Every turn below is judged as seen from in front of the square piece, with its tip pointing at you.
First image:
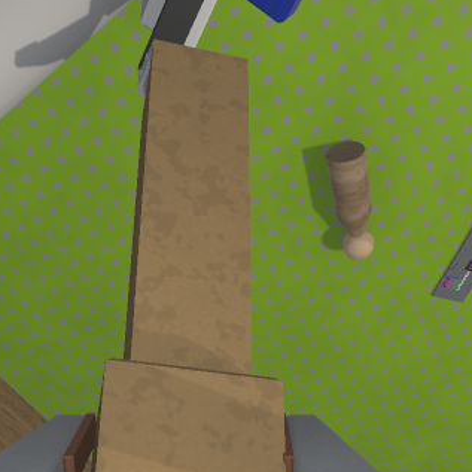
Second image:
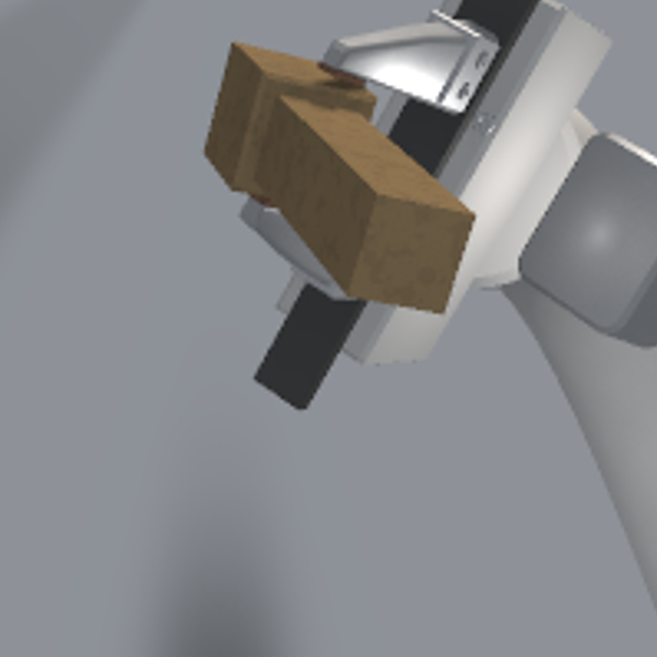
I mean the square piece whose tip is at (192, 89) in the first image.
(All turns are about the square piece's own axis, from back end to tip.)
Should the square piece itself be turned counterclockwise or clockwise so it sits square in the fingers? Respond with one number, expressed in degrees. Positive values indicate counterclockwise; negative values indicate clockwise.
-13
